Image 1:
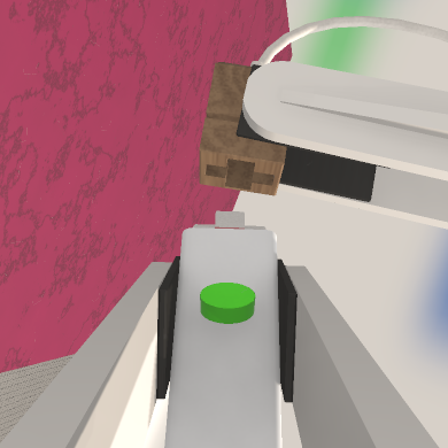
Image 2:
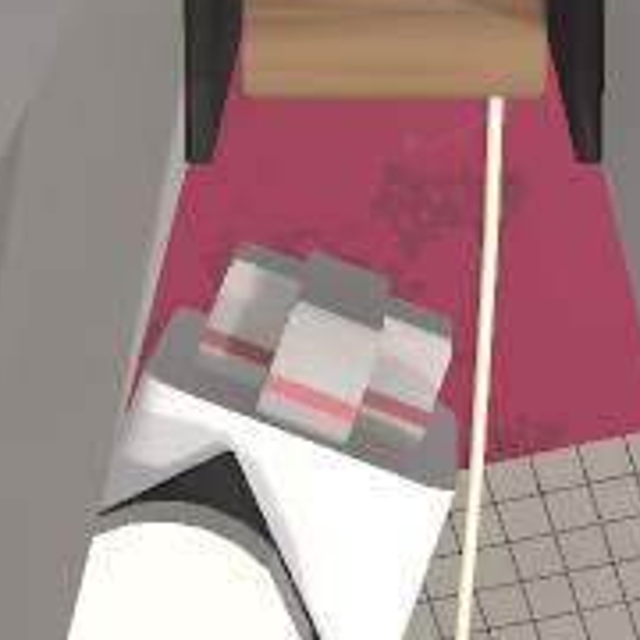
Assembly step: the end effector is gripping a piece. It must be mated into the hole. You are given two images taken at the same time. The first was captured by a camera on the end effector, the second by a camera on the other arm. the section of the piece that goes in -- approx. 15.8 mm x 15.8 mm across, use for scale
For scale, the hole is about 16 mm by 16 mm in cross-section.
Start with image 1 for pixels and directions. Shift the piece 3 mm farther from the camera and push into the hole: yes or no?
No. Swing the piece's back end 5.9° left and 20.4° farther from the camera, pivoting on its leading end. Roll it 2.9° clockwise, as seen from its back end. Then make that move, and guide it straight in.
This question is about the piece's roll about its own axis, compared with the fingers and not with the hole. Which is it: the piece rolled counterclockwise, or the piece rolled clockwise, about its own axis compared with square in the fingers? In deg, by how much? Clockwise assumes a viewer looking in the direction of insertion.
0.0°
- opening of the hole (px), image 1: [239, 175]
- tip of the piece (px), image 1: [229, 233]
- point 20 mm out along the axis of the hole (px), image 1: [226, 256]
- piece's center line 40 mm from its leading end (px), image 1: [224, 401]
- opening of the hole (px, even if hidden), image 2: [394, 60]
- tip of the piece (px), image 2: [346, 289]
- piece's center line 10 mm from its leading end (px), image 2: [294, 431]
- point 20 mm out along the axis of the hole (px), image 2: [394, 352]
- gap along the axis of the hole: 16 mm
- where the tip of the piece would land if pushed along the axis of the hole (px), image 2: [345, 60]
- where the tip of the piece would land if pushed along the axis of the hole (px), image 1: [240, 169]
